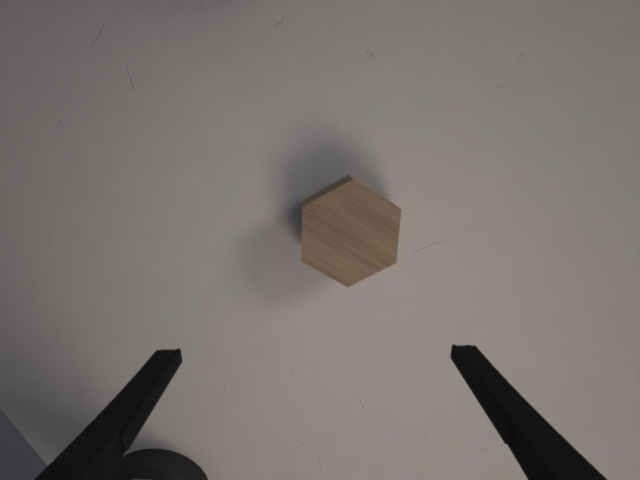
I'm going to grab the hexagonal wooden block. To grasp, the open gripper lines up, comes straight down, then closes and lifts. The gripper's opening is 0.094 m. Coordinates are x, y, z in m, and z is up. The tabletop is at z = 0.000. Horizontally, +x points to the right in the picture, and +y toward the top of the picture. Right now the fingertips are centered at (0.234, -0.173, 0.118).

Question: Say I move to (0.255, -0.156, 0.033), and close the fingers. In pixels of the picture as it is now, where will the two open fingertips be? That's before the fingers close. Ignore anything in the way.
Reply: (272, 237) and (431, 236)

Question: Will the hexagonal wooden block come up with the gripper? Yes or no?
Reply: No
